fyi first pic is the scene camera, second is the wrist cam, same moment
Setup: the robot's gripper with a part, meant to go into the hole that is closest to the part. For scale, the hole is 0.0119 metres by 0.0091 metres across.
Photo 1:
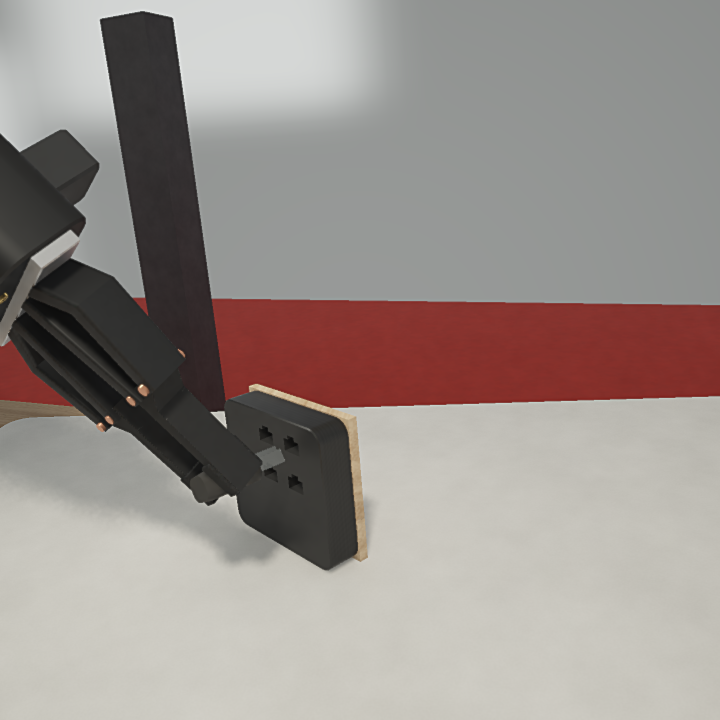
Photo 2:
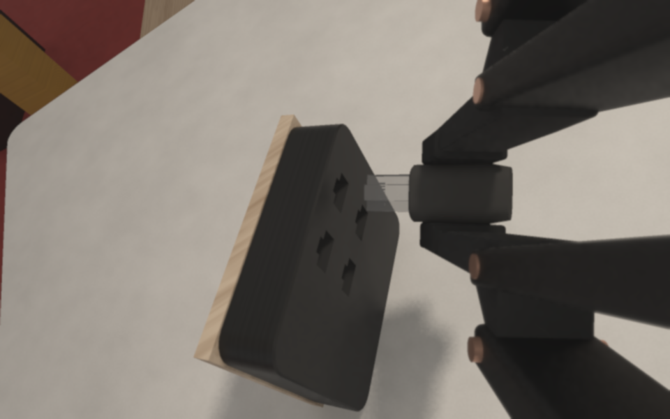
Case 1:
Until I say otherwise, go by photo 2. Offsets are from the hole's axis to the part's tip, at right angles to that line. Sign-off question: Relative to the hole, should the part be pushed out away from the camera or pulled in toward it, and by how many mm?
In toward the camera, 2.0 mm
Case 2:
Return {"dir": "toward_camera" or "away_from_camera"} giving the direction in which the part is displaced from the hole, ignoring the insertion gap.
{"dir": "away_from_camera"}
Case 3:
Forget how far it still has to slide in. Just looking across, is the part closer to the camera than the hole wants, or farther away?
farther away
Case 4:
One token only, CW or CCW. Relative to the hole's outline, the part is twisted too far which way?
CCW
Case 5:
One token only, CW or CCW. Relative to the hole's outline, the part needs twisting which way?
CW
